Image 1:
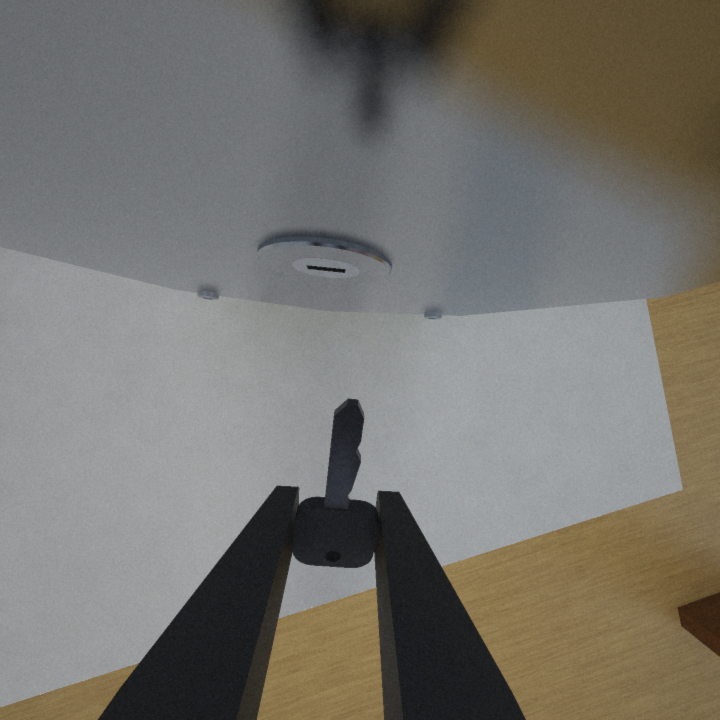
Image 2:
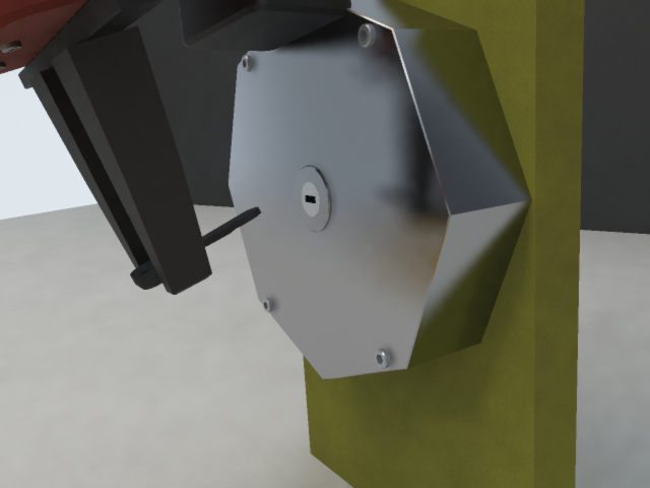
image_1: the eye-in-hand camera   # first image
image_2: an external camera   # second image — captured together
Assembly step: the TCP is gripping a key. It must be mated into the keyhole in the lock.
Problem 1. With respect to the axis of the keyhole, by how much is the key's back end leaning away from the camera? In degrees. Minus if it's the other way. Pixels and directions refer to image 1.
21
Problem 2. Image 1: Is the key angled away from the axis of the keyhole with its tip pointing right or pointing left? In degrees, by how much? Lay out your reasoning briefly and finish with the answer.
Tip at (353, 401)
30 mm back along its center line: (338, 513)
If it were straight, that would be at (341, 556)
The difference has a component of 3.7 px left
At about 4.72 px/mm, that's 3.7 / 4.72 = 0.8 mm
Its back end leans asin(0.8 / 30) = 2° that way, so its tip points right
Answer: 2° right
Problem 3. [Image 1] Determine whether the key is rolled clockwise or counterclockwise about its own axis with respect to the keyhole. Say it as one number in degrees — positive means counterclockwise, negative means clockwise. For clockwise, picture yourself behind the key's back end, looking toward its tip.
3
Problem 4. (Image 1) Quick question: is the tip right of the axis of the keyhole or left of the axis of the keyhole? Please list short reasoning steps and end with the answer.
Tip at (353, 401), keyhole at (326, 268)
Gap along the axis ≈ 24.9 mm
Pushed straight in, it lands at (362, 272)
Its miss has a component of 36.7 px right
Scale that way ≈ 5.28 px/mm
Offset = 36.7 / 5.28 = 7.0 mm
Answer: right
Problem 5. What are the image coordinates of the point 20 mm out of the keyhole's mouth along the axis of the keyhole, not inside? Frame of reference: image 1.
(318, 374)
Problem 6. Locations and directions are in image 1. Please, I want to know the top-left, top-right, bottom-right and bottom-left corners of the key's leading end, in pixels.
(347, 398), (358, 399), (358, 405), (347, 404)
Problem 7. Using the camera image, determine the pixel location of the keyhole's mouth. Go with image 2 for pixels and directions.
(310, 199)
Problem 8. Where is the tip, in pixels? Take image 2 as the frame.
(258, 209)
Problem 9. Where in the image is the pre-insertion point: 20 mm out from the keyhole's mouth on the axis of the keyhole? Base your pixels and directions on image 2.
(262, 206)
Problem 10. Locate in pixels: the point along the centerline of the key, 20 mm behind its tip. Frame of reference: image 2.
(208, 239)
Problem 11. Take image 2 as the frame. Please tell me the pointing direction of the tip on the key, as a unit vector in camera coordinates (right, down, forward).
[0.77, -0.50, 0.39]
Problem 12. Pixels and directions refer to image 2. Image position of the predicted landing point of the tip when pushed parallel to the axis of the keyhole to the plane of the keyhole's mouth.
(320, 200)
